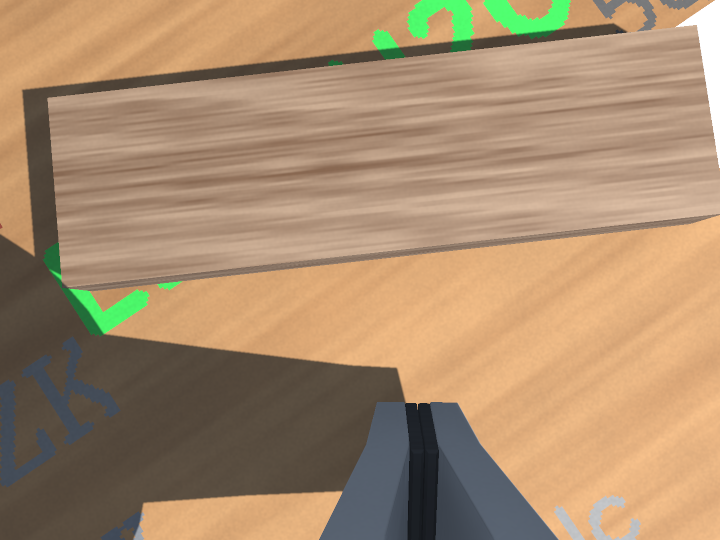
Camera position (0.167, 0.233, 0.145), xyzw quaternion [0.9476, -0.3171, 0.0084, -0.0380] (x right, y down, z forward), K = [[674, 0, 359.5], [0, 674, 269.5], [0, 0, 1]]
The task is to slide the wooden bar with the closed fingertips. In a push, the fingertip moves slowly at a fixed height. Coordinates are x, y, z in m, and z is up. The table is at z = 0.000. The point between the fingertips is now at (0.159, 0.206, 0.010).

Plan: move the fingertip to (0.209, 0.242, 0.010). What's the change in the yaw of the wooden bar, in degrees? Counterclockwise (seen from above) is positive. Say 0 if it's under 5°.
24
